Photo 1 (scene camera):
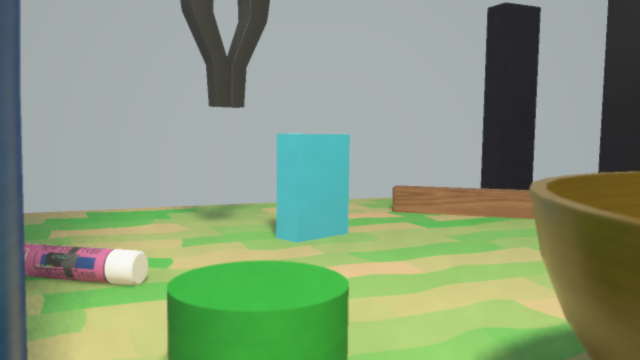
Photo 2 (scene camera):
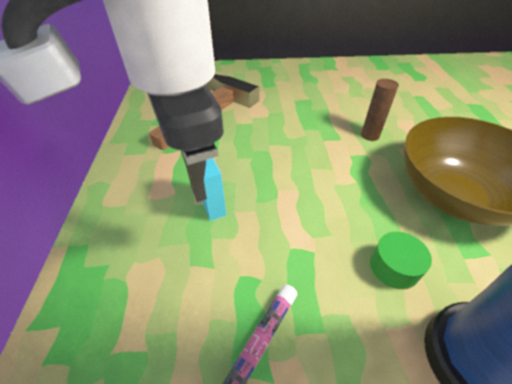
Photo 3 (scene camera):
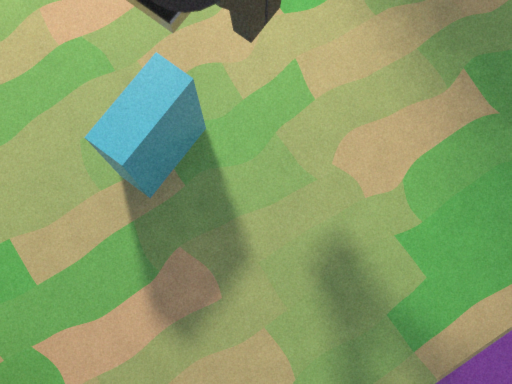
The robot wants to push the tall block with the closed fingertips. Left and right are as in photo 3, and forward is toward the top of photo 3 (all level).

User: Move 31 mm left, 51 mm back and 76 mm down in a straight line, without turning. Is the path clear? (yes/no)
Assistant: yes
